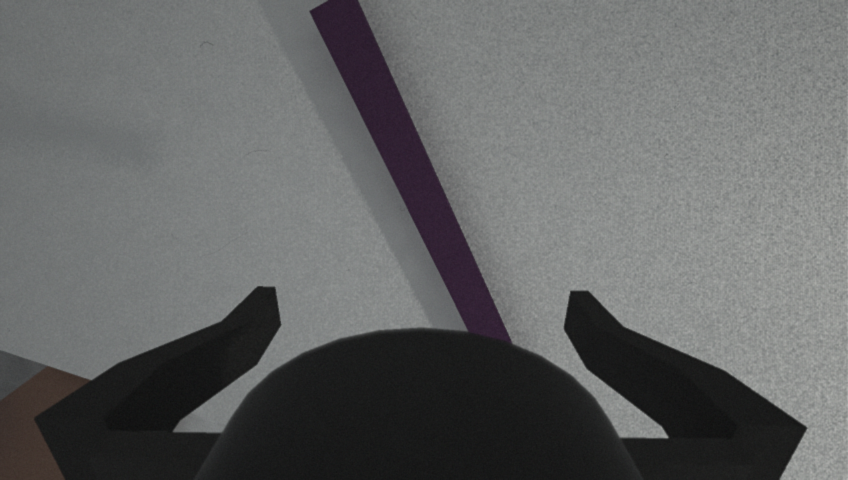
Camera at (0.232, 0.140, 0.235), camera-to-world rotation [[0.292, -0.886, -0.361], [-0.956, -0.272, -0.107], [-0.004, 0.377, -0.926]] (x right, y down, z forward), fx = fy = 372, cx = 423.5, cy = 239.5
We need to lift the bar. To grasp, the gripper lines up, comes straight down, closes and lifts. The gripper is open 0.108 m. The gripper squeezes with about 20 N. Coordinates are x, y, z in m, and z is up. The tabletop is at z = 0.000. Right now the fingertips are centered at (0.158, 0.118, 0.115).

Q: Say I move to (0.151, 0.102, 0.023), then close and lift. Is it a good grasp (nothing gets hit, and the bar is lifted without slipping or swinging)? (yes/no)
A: no

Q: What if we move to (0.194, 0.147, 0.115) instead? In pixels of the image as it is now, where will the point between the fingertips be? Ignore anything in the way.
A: (371, 199)

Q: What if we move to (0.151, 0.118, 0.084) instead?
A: (418, 284)

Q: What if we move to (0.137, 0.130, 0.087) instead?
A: (385, 306)

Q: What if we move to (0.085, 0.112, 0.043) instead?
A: (399, 342)
